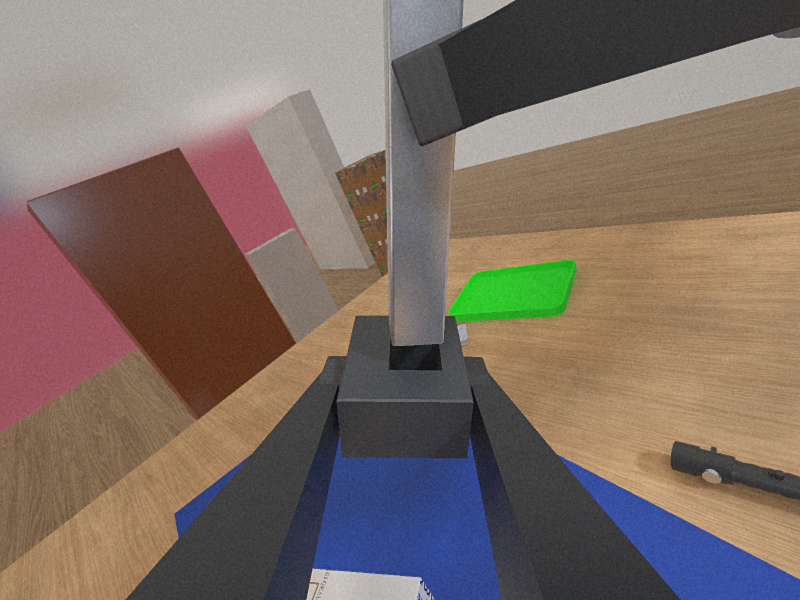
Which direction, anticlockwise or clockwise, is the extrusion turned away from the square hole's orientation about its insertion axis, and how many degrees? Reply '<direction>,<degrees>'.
anticlockwise,6
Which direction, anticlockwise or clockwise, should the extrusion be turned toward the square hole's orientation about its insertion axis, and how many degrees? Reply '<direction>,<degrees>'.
clockwise,6
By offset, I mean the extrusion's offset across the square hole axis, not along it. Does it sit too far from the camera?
Yes.
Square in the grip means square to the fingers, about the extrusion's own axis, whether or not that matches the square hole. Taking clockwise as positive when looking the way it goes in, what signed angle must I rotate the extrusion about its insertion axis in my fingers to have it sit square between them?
6°
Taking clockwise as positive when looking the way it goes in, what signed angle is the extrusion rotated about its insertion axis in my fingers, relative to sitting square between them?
-6°
